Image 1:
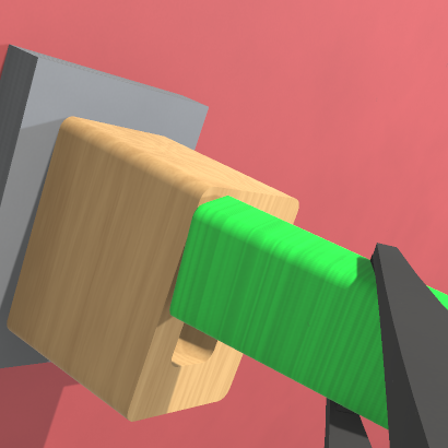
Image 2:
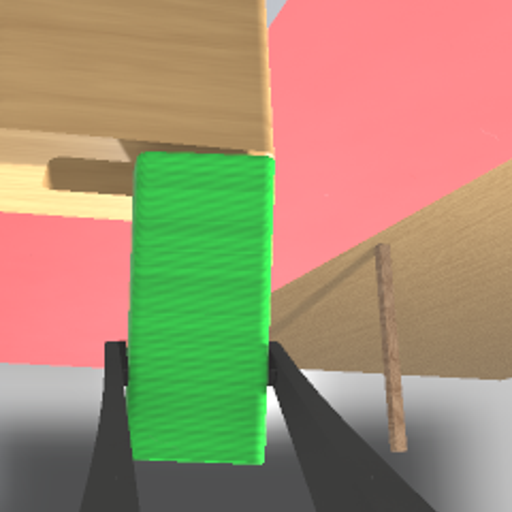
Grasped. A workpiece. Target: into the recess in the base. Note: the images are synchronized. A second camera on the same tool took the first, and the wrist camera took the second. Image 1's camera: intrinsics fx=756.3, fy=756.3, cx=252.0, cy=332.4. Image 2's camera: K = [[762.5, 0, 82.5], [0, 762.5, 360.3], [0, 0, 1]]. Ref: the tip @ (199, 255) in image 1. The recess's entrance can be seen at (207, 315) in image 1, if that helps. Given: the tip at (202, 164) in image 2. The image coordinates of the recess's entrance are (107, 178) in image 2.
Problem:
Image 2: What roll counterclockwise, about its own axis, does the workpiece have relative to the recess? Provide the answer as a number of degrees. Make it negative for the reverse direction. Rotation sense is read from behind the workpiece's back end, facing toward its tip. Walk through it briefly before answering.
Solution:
Across its tip, its midline runs from (137, 161) to (267, 166)
Matched to the recess, that would run from (138, 158) to (263, 169)
So it's rolled about 10° counterclockwise
=> 10
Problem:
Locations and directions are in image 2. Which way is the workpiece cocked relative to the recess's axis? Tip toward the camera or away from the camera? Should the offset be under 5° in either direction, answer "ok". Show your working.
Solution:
If it were straight, the workpiece would be seen about 64° from end-on
It's seen about 75° from end-on
Its back end leans 75 - 64 = 11° away from the camera, so its tip points toward the camera
=> toward
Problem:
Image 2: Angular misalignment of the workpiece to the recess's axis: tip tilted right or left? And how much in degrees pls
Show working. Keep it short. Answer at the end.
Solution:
Tip at (202, 164)
50 mm back along its center line: (194, 367)
If it were straight, that would be at (208, 363)
The difference has a component of 11.9 px left
At about 4.23 px/mm, that's 11.9 / 4.23 = 2.8 mm
Its back end leans asin(2.8 / 50) = 3° that way, so its tip points right
=> right, 3°
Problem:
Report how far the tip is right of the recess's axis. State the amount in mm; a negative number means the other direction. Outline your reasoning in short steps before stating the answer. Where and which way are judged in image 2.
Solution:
Tip at (202, 164), recess at (107, 178)
Gap along the axis ≈ 2.4 mm
Pushed straight in, it lands at (201, 155)
Its miss has a component of 94.2 px right
Scale that way ≈ 3.94 px/mm
Offset = 94.2 / 3.94 = 23.9 mm
=> 23.9
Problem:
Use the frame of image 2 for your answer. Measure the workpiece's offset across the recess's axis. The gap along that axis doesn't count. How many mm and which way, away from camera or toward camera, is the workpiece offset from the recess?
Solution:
10.8 mm toward the camera.
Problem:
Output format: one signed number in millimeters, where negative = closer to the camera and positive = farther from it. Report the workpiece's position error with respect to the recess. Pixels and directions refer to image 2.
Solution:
-10.8
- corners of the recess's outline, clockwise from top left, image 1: (205, 263), (246, 263), (209, 361), (167, 368)
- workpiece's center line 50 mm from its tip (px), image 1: (366, 337)
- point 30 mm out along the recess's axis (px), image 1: (286, 363)
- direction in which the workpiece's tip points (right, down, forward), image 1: [-0.85, -0.44, 0.31]
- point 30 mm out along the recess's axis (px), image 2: (108, 287)
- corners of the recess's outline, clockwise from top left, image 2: (50, 155), (180, 166), (158, 198), (39, 189)
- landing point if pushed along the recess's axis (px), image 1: (192, 252)
